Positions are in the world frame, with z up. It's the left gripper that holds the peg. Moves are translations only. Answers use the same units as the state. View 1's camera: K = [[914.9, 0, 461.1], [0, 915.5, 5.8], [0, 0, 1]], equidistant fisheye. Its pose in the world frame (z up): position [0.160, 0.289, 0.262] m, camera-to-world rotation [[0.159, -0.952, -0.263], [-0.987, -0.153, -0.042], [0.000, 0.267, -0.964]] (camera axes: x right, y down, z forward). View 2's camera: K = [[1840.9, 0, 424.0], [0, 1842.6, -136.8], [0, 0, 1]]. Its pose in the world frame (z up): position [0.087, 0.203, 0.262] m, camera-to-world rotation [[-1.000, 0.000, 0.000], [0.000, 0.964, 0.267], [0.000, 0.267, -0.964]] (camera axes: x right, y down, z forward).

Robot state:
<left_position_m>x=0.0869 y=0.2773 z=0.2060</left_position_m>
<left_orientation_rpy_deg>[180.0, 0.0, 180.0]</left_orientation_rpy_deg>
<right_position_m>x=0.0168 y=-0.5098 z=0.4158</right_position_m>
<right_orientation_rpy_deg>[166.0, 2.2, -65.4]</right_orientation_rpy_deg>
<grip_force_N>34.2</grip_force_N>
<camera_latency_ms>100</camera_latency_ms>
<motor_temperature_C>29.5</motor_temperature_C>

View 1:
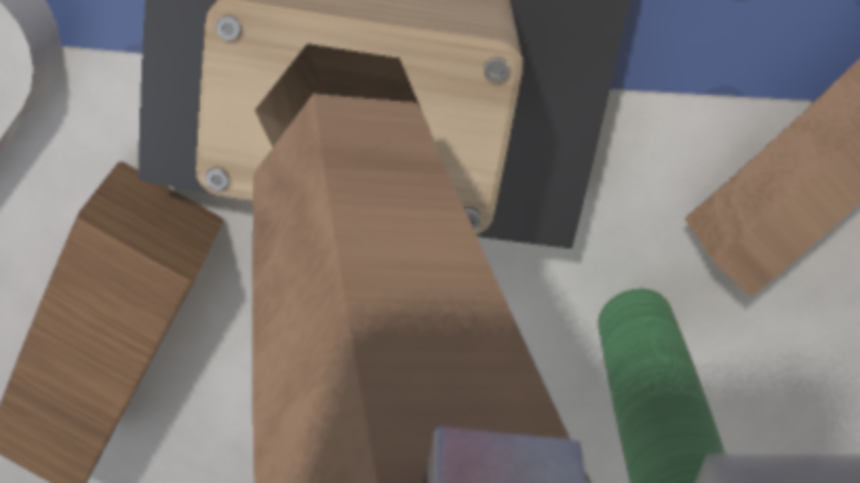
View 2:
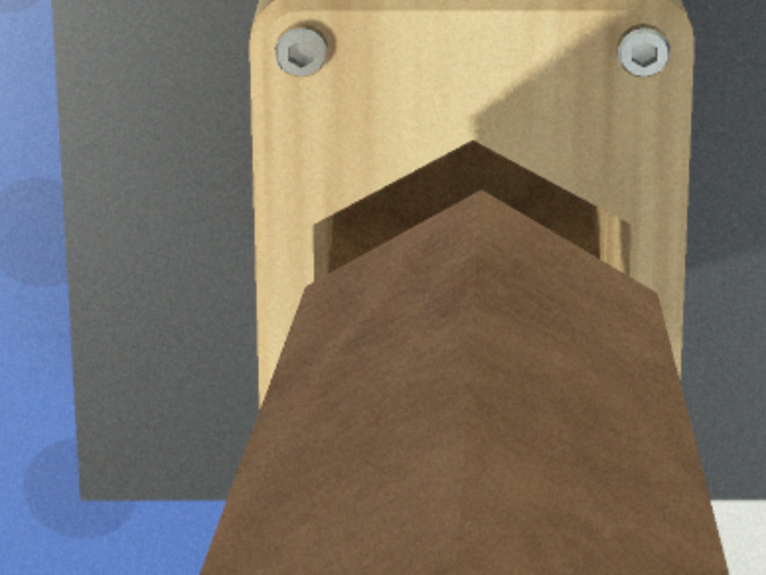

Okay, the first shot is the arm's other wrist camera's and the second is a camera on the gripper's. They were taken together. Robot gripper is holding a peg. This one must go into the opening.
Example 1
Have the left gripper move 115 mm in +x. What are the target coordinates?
x=0.2019 y=0.2773 z=0.2060

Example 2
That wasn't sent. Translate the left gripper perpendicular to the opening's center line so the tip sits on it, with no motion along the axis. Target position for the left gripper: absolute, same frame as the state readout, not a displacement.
x=0.0871 y=0.2824 z=0.2060

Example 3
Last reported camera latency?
100 ms
